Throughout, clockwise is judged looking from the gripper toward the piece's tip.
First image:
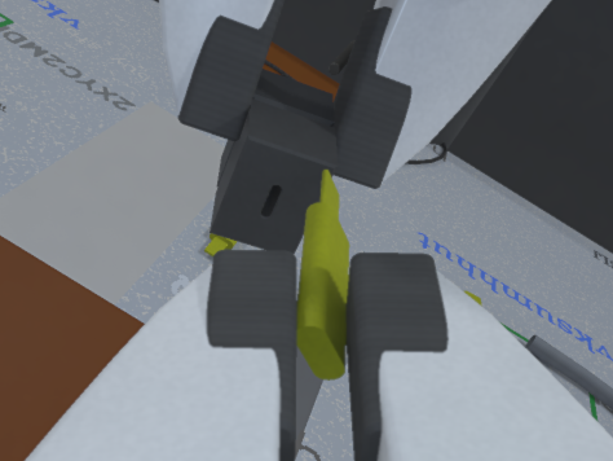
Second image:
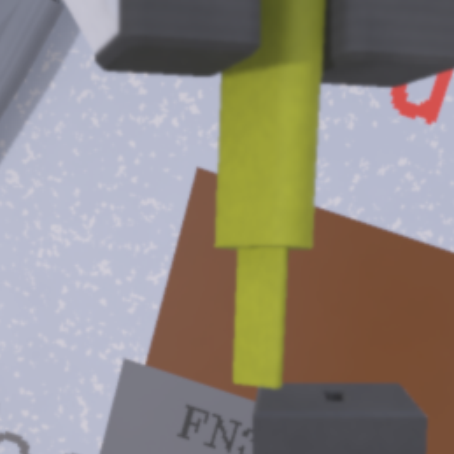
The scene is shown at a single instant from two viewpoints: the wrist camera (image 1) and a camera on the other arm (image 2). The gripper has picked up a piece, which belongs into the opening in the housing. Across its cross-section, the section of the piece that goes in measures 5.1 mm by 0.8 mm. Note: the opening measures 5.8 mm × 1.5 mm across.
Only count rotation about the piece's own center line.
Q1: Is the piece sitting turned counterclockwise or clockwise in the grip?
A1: counterclockwise
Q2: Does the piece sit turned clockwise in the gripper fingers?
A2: no
